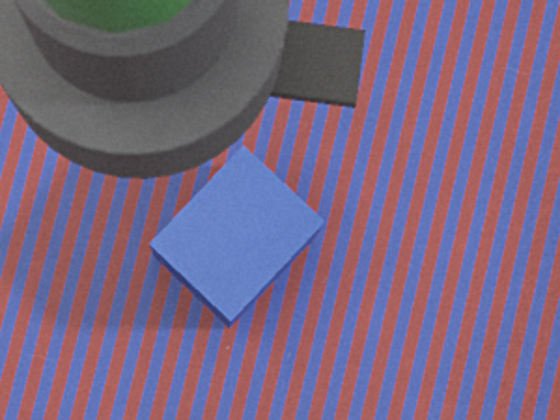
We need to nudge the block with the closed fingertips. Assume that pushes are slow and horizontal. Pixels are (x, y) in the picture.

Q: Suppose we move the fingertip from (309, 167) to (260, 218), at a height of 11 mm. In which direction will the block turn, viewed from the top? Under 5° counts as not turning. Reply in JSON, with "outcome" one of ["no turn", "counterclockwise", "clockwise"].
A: {"outcome": "no turn"}
